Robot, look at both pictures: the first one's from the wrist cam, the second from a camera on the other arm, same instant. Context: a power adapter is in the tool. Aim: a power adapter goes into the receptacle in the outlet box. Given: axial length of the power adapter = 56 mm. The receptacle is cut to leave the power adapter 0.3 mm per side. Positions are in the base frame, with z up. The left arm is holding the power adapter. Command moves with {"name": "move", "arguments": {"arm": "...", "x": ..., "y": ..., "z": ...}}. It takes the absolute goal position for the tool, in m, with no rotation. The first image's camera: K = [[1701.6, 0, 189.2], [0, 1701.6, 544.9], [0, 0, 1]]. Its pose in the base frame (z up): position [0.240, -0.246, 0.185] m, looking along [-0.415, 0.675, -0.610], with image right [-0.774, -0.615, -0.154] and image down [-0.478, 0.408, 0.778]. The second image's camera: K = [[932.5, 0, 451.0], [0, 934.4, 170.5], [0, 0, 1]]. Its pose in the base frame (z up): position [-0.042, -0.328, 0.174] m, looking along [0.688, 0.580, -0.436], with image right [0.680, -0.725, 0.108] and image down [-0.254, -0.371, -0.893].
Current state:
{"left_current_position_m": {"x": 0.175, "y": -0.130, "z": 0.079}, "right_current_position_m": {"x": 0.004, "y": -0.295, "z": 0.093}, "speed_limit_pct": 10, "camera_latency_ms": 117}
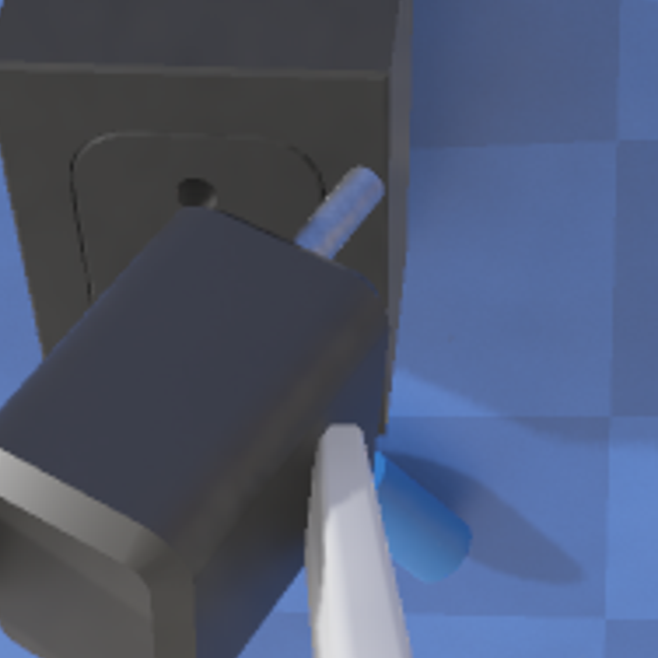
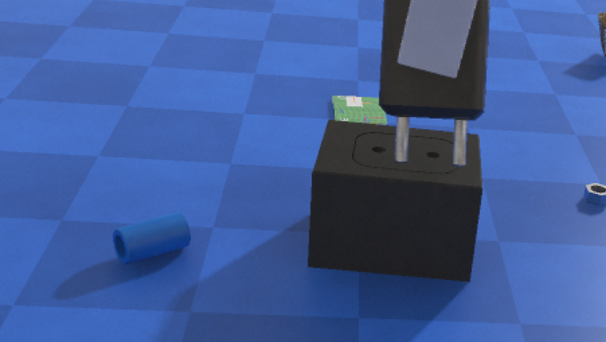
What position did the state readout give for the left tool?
{"x": 0.175, "y": -0.130, "z": 0.079}
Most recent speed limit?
10%
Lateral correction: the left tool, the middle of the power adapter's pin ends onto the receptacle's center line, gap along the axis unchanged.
{"name": "move", "arguments": {"arm": "left", "x": 0.183, "y": -0.111, "z": 0.079}}
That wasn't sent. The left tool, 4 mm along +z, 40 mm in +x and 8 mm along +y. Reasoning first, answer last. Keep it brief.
Now at {"x": 0.175, "y": -0.130, "z": 0.079}
Move by {"x": 0.040, "y": 0.008, "z": 0.004}
x: 0.175 + 0.040 = 0.215
y: -0.130 + 0.008 = -0.122
z: 0.079 + 0.004 = 0.083
So: {"name": "move", "arguments": {"arm": "left", "x": 0.215, "y": -0.122, "z": 0.083}}
